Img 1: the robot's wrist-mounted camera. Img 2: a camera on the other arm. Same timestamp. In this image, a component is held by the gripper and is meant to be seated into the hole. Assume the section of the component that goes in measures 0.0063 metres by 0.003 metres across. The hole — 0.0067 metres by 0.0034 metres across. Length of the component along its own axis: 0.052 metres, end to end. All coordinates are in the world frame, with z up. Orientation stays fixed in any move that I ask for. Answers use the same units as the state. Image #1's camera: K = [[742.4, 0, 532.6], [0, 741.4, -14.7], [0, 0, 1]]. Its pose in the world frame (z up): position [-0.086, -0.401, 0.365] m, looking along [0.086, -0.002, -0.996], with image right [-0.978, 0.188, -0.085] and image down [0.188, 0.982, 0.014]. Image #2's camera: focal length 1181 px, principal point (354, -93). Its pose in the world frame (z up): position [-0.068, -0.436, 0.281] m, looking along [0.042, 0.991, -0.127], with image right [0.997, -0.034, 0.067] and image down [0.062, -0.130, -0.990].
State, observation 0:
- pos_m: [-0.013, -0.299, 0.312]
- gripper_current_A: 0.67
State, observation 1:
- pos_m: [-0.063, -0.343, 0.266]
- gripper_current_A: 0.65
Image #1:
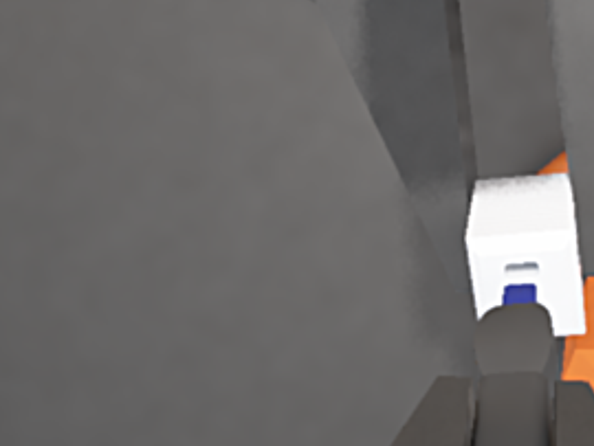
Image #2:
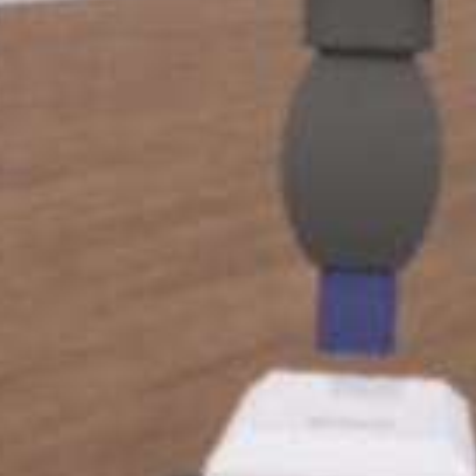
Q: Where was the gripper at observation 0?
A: [-0.013, -0.299, 0.312]

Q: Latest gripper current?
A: 0.65 A
